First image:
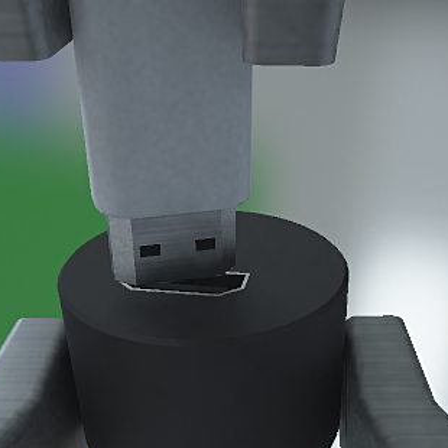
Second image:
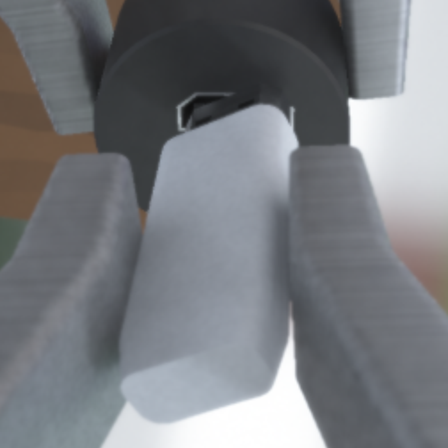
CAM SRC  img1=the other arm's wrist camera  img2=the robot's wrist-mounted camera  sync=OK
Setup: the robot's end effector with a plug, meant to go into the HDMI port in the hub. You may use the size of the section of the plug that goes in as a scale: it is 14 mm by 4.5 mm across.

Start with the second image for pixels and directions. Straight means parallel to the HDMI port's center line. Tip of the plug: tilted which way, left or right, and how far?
2° to the right
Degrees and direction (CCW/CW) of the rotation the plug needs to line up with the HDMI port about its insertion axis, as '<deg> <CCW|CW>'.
26 CW
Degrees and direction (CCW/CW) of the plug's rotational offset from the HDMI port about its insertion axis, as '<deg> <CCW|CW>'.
26 CCW
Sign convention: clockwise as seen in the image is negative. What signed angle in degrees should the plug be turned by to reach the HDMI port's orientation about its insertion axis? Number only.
-26
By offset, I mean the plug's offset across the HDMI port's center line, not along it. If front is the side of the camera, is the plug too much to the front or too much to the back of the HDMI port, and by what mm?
Too much to the front, 1.7 mm.
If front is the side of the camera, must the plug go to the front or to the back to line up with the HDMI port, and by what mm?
To the back, 1.7 mm.
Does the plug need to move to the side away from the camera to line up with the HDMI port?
Yes
